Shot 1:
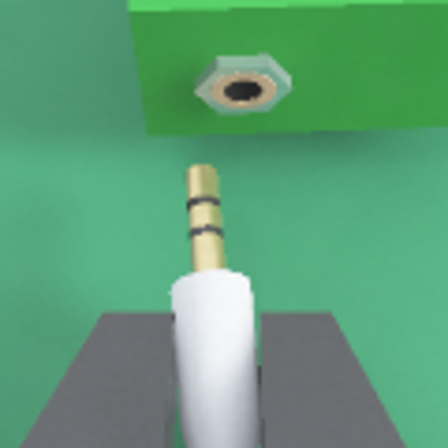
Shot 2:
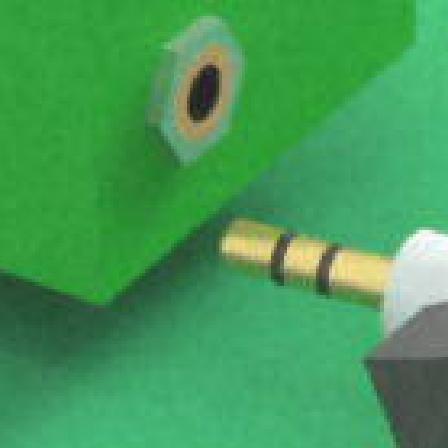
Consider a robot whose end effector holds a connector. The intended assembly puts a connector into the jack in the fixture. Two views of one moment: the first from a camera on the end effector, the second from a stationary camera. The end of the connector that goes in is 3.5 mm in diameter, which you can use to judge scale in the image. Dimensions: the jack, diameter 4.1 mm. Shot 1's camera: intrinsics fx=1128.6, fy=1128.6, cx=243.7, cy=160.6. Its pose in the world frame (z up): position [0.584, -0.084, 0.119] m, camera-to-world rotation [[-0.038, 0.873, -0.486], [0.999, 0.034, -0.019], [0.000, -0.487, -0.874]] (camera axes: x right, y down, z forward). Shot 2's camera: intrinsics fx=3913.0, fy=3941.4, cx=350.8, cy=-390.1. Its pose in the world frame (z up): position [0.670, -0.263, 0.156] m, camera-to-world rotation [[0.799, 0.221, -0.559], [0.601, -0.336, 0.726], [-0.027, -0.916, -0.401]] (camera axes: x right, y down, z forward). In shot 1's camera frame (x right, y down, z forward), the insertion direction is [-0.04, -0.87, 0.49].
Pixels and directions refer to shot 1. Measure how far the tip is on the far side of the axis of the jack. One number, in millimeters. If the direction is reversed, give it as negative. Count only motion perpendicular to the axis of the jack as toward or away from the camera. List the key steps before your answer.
Shot 1: tip at [200, 169], jack at [243, 90]
Shot 2: tip at [229, 243], jack at [203, 93]
Let g be the gap along the axis, d the offset away from shot 1's camera, and s the offset to the right in shot 1
s ≈ -4.8 mm
In shot 1 it looks 8.2 mm out along the axis: 0.84 g + 0.54 d + 0.01 s = 8.2
In shot 2 it looks 9.0 mm across the axis (down is positive): 0.81 d - 0.59 s = 9.0
Solving: g = 4.9 mm, d = 7.6 mm
Answer: 7.6
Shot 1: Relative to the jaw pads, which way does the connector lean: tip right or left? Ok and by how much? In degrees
5° left
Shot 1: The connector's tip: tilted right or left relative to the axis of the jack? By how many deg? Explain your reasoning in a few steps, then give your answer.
Tip at [200, 169]
30 mm back along its center line: [223, 442]
If it were straight, that would be at [207, 446]
The difference has a component of 16.3 px right
At about 10.58 px/mm, that's 16.3 / 10.58 = 1.5 mm
Its tail end leans asin(1.5 / 30) = 3° that way, so its tip points left
Answer: 3° left
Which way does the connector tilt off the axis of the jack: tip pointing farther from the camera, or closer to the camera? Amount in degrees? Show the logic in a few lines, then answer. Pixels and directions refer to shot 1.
If it were straight, the connector would be seen about 61° from end-on
It's seen about 60° from end-on
Its tail end leans 61 - 60 = 1° closer to the camera, so its tip points farther from the camera
Answer: 1° farther
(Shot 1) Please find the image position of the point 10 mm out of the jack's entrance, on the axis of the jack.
[247, 175]
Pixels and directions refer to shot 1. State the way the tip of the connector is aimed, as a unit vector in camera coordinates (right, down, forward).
[-0.09, -0.86, 0.51]
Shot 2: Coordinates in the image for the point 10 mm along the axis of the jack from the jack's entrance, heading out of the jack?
[327, 132]
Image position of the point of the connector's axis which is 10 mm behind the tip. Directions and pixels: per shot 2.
[358, 278]
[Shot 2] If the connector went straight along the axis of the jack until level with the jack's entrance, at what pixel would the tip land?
[168, 223]
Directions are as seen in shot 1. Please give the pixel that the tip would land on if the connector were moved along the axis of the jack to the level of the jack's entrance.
[199, 129]
